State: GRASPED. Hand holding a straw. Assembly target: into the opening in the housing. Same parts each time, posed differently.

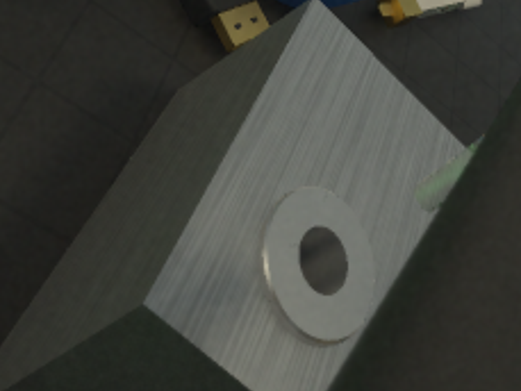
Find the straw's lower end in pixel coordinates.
(425, 197)
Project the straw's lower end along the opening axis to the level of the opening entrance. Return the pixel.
(305, 269)

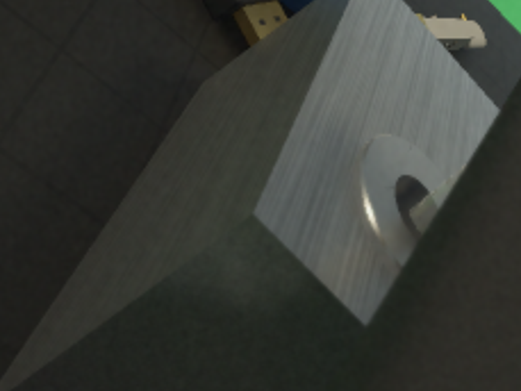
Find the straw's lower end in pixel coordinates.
(419, 225)
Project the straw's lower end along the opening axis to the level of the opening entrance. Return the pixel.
(414, 229)

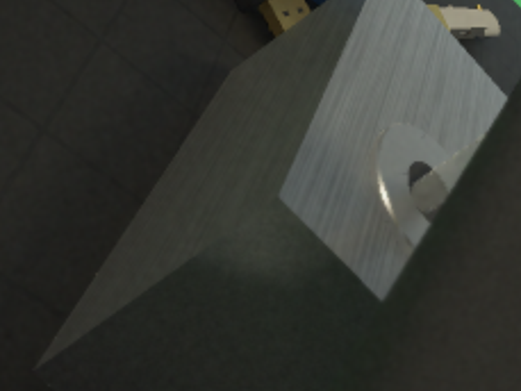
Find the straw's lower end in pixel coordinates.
(421, 197)
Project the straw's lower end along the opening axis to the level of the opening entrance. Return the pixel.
(420, 198)

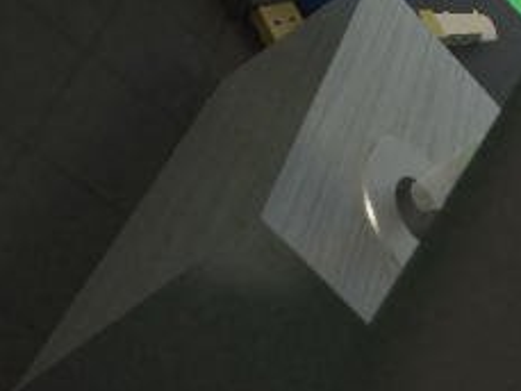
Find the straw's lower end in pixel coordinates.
(421, 197)
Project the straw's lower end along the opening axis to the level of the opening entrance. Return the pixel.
(409, 205)

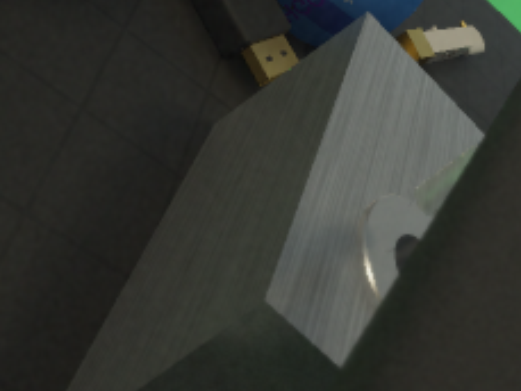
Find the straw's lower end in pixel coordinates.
(424, 201)
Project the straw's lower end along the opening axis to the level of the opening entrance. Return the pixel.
(378, 234)

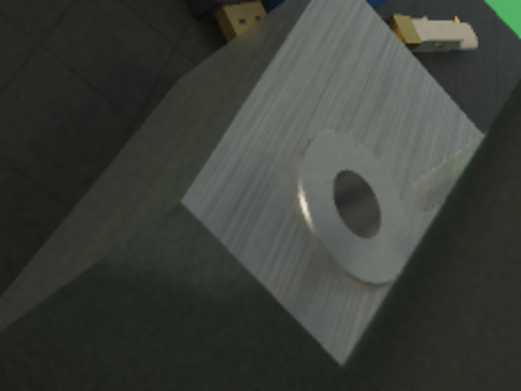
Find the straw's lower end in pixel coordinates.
(421, 197)
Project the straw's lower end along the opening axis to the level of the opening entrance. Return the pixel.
(377, 227)

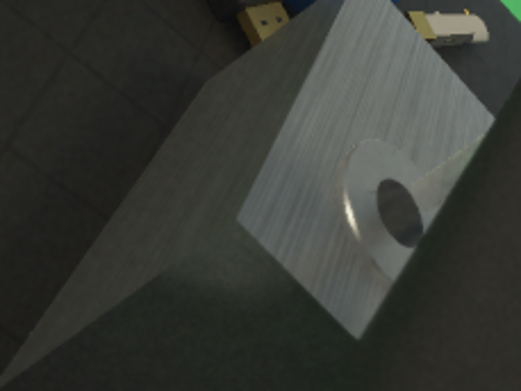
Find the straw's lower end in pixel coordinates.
(421, 197)
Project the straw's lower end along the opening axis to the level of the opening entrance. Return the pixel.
(400, 212)

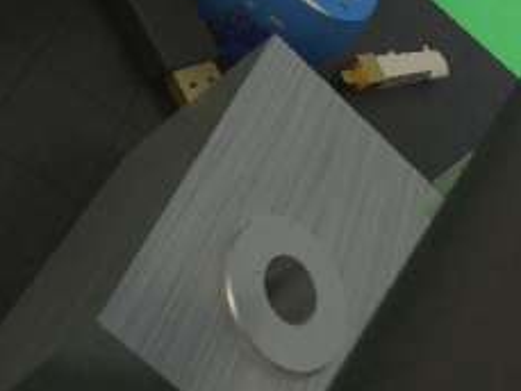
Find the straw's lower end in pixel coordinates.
(428, 205)
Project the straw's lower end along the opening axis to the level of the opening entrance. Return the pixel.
(304, 301)
